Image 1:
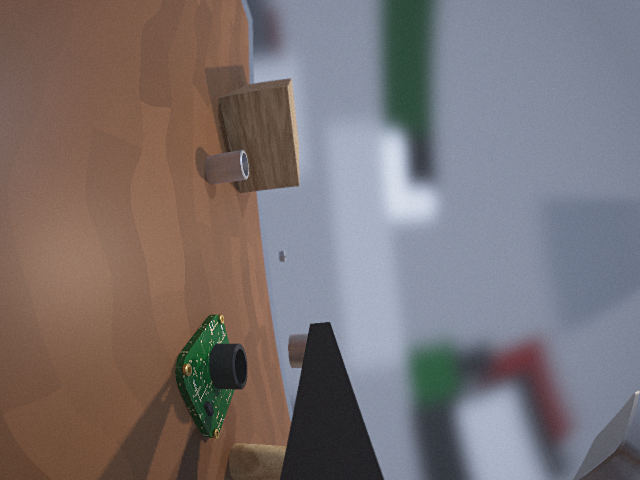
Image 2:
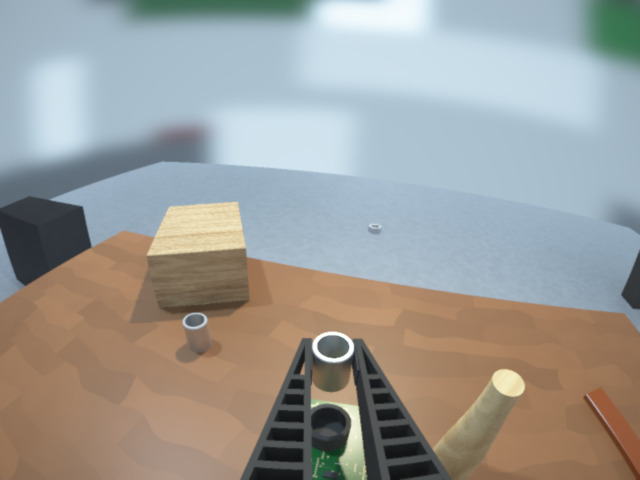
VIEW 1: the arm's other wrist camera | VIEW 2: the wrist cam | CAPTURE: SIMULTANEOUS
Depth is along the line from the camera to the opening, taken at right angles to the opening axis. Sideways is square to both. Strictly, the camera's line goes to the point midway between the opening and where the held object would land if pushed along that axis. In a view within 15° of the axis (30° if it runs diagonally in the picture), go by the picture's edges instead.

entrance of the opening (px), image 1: (241, 366)
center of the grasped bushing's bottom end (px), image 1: (291, 351)
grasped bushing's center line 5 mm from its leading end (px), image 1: (299, 350)
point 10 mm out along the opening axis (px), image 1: (257, 366)
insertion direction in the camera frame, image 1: [-1.00, 0.10, 0.01]
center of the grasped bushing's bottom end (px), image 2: (330, 377)
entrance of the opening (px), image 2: (328, 421)
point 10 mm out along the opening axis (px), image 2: (329, 412)
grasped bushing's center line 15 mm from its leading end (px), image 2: (332, 360)
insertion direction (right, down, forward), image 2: [-0.05, 0.92, 0.40]
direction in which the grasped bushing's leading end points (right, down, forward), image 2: [-0.03, 0.89, 0.46]
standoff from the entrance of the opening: 30 mm
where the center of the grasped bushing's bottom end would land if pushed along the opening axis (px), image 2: (327, 406)
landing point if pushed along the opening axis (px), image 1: (244, 353)
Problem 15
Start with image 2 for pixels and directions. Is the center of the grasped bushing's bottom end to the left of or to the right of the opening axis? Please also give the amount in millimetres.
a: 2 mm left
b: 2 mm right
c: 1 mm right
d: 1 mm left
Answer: a
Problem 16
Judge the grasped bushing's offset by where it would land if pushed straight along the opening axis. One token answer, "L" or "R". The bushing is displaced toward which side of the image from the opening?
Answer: L
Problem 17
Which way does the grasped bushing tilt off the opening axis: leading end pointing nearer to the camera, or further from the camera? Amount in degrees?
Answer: 4° further
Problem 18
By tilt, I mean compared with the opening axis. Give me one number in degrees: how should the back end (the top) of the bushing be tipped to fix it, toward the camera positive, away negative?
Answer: -4°
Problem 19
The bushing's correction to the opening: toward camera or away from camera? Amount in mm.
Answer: Toward camera, 11 mm.
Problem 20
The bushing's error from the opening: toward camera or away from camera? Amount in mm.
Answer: Away from camera, 11 mm.
